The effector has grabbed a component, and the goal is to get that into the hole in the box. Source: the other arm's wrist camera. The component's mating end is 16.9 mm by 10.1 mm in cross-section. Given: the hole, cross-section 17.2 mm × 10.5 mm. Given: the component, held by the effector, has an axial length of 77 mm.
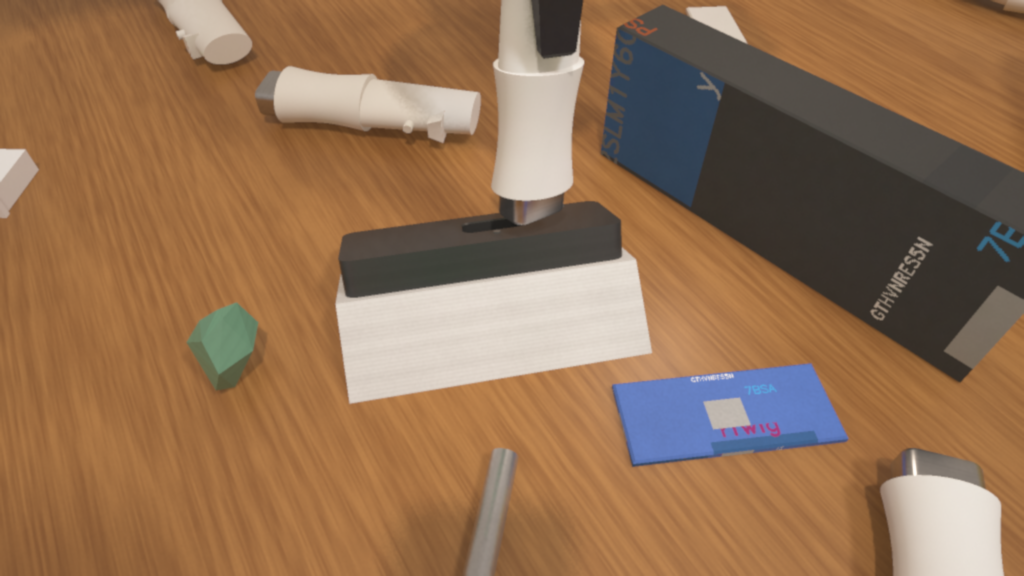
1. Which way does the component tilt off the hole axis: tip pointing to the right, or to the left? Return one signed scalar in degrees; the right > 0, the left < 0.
-7
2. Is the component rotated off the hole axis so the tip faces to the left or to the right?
left
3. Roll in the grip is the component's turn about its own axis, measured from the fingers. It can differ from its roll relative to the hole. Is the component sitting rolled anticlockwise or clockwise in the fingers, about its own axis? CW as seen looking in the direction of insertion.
anticlockwise
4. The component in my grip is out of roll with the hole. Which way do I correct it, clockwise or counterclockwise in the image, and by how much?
Clockwise, by 29°.
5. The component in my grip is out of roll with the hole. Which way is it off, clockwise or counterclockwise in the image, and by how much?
Counterclockwise, by 29°.
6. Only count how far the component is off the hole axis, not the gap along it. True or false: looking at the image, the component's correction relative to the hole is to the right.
False
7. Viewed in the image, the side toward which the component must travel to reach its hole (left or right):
Left
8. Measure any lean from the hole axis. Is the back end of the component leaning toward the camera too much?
Yes
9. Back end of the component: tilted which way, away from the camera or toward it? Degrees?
Toward the camera, 14°
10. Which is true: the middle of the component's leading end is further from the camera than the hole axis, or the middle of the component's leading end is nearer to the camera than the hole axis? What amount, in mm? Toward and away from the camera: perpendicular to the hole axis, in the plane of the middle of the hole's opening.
nearer, 12.1 mm
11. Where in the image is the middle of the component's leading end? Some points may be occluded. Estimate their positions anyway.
(531,210)
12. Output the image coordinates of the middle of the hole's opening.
(492,224)
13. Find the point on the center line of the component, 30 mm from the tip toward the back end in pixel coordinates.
(537,99)
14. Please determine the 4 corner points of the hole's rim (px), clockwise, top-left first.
(460,223), (518,216), (525,225), (464,233)
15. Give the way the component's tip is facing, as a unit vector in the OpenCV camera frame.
[-0.03, 0.82, 0.57]
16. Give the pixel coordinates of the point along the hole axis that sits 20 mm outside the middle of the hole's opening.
(485,154)
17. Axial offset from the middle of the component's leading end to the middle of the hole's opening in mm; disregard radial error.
6.2 mm
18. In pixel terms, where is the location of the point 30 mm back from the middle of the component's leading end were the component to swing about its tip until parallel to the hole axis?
(521,93)
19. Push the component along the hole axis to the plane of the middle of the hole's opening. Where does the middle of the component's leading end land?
(532,233)
